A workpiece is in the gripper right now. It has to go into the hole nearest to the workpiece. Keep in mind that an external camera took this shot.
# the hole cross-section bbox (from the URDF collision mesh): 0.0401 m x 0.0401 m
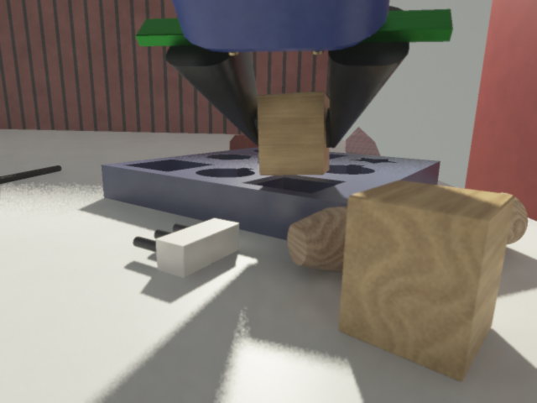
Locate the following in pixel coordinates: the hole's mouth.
(295, 182)
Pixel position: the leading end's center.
(296, 172)
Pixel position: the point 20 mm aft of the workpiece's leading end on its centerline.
(295, 136)
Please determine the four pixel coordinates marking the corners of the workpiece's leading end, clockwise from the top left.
(260, 175), (274, 171), (328, 170), (322, 174)
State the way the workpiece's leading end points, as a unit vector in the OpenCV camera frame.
[0.03, 0.99, 0.16]
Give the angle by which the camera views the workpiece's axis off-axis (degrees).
86
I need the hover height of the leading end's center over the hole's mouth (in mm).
5.5
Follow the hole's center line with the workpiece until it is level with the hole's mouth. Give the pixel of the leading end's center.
(296, 182)
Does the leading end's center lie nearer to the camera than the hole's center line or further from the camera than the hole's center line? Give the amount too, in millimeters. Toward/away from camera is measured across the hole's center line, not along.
Hard to tell from this view: probably between 7.0 mm nearer and 6.0 mm further. I'd look again from closer, or from another side.
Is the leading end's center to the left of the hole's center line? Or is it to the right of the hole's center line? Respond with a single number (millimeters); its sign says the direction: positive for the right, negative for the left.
0.4
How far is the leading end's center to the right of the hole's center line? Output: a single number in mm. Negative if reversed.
0.4
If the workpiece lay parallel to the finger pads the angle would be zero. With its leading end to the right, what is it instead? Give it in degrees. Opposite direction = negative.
4
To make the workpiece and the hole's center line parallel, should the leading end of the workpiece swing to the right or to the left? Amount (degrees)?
3° left
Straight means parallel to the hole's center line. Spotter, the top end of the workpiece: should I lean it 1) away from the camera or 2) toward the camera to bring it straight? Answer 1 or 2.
2
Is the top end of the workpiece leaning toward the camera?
No
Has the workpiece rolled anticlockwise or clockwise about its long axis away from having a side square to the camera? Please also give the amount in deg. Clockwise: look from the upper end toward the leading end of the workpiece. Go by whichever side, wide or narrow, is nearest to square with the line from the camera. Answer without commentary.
9° clockwise
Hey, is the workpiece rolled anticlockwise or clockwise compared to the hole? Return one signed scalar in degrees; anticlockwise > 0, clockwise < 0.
21
